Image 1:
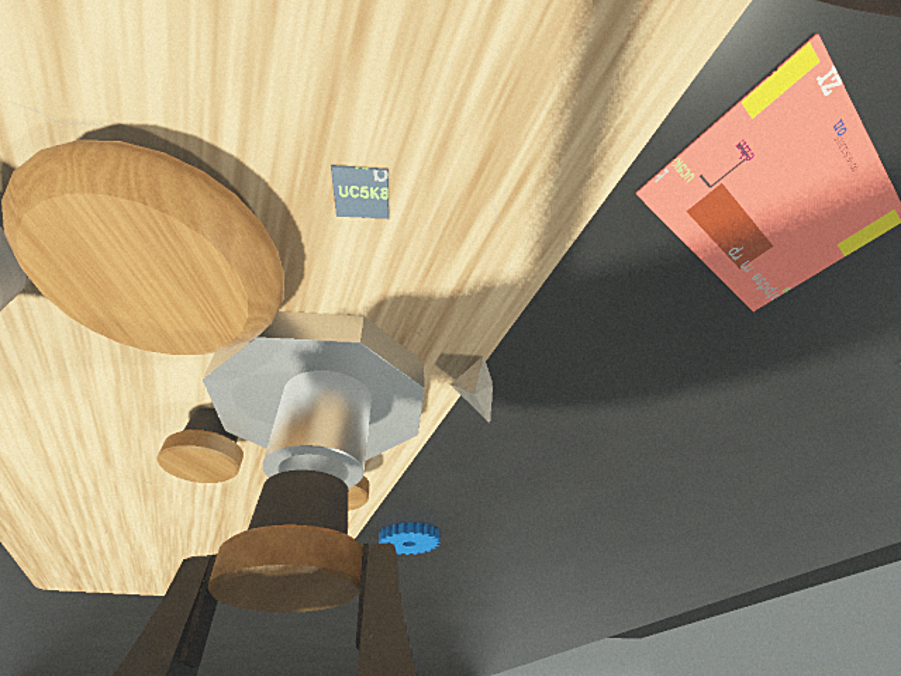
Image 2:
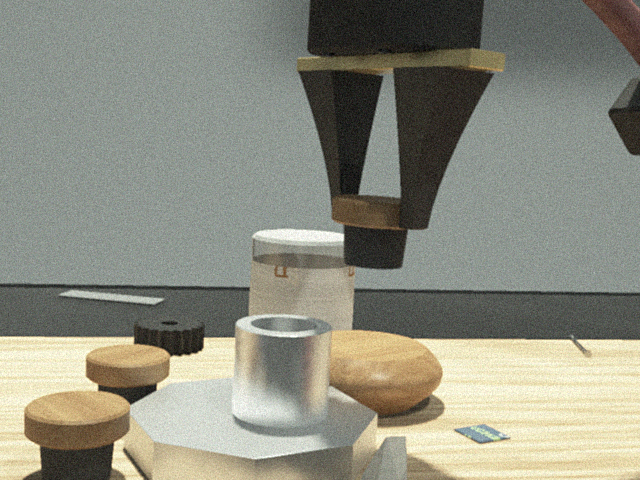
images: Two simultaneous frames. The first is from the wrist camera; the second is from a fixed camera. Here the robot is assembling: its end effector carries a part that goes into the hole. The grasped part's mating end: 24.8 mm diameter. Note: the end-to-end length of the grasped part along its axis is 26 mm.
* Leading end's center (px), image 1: (306, 489)
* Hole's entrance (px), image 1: (313, 471)
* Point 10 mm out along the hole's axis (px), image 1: (308, 498)
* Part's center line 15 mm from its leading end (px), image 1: (296, 546)
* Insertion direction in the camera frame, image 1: [-0.05, -0.71, 0.70]
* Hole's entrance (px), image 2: (284, 324)
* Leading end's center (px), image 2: (372, 264)
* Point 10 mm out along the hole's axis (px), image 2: (285, 298)
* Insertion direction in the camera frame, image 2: [-0.05, 0.99, 0.12]
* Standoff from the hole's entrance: 23.0 mm
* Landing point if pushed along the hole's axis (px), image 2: (369, 322)
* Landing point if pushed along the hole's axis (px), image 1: (320, 419)
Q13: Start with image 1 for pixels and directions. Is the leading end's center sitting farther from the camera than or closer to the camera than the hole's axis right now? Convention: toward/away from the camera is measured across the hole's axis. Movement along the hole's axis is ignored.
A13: Closer
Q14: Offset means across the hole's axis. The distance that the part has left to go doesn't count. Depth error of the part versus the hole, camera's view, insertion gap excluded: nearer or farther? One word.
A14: nearer
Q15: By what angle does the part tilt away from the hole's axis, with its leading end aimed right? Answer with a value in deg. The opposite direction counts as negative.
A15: -1
